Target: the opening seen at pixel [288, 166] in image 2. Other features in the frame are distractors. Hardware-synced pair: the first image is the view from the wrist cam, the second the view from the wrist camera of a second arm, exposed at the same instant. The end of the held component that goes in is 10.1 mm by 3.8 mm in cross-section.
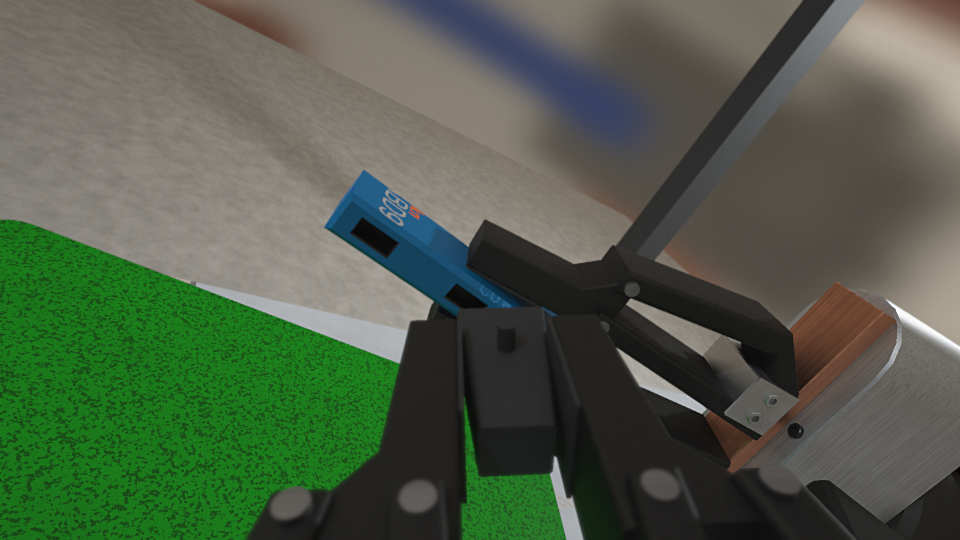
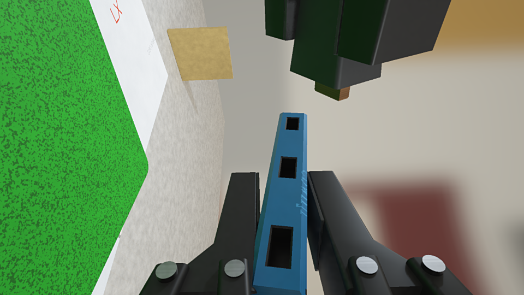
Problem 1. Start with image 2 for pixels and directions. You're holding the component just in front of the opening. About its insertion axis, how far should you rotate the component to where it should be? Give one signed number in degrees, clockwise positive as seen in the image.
+40°
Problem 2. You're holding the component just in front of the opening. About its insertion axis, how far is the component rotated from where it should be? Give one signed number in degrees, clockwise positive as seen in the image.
-40°
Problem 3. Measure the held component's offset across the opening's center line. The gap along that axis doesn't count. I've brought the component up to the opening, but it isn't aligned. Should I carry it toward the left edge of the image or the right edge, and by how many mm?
The left edge, 11.7 mm
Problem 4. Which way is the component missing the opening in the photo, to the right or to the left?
It's missing it to the right.
